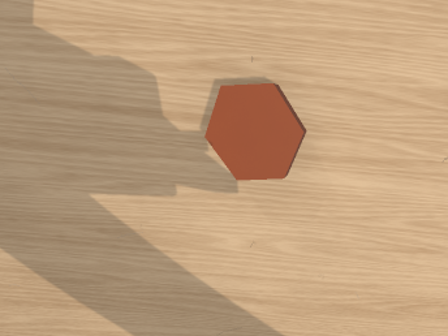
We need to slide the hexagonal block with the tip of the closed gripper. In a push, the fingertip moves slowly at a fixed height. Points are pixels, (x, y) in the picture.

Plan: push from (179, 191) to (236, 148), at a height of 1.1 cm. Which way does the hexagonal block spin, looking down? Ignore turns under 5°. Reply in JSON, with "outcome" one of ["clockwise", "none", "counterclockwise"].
{"outcome": "none"}
